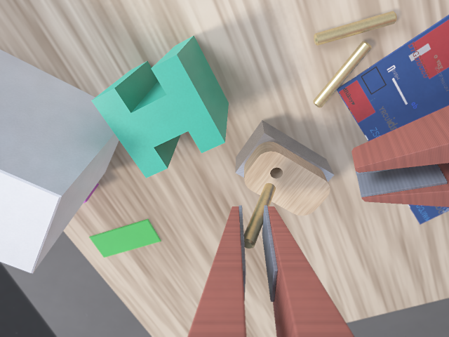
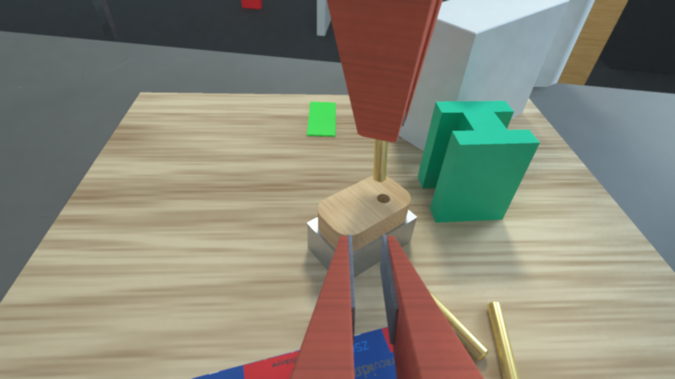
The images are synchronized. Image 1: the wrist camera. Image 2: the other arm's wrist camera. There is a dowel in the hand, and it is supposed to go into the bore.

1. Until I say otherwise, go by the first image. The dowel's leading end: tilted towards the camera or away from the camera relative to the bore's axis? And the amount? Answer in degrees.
towards, 6°
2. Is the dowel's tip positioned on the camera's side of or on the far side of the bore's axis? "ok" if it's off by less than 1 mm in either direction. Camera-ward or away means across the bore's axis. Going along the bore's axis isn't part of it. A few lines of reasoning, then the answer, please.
The first image: leading end at (270, 186), bore at (276, 173)
The second image: leading end at (379, 180), bore at (383, 198)
Let g be the gap along the axis, d the offset away from the first image's camera, and s the offset to the right in the first image
s ≈ -4.2 mm
In the first image it looks 6.1 mm out along the axis: 0.5 g + 0.86 d + 0.02 s = 6.1
In the second image it looks 7.9 mm out along the axis: 0.73 g - 0.03 d - 0.68 s = 7.9
Solving: g = 7.0 mm, d = 3.1 mm
Answer: far side
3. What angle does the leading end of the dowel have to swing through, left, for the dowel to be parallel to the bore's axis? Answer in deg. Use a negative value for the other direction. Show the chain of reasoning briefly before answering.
Leading end at (270, 186)
30 mm back along its center line: (253, 230)
If it were straight, that would be at (276, 224)
The difference has a component of 23.9 px left
At about 2.34 px/mm, that's 23.9 / 2.34 = 10.2 mm
Its back end leans asin(10.2 / 30) = 20° that way, so its leading end points right
Answer: 20
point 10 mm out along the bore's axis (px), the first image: (278, 183)
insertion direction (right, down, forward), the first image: [0.03, -0.47, 0.88]
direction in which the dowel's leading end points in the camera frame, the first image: [0.34, -0.58, 0.74]
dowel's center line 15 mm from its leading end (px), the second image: (380, 150)
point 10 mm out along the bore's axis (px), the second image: (386, 182)
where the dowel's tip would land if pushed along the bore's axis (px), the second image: (377, 191)
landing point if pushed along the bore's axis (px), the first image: (269, 179)
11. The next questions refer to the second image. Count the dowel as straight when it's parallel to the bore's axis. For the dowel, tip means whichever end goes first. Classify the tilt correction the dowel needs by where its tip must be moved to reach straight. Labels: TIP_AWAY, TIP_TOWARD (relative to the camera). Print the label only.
TIP_AWAY
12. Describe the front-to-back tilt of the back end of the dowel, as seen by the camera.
Leaning away from the camera
